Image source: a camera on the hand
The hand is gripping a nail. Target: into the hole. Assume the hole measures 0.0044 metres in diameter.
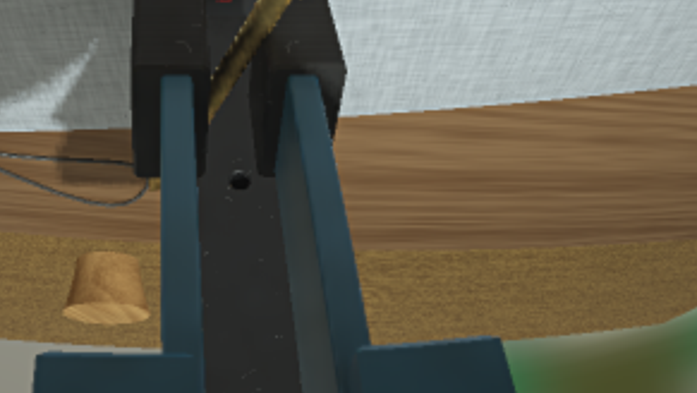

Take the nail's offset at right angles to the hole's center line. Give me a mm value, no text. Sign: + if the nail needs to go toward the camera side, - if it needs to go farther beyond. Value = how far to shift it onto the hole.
-19.7
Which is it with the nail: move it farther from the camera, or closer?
Move it farther from the camera, 19.7 mm.
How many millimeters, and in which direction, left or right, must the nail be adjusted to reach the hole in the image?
18.5 mm, right
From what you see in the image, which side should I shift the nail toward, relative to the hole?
The right
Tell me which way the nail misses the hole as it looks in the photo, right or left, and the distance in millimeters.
Left, 18.5 millimeters
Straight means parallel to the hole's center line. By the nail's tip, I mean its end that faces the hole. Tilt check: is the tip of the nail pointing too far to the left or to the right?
left
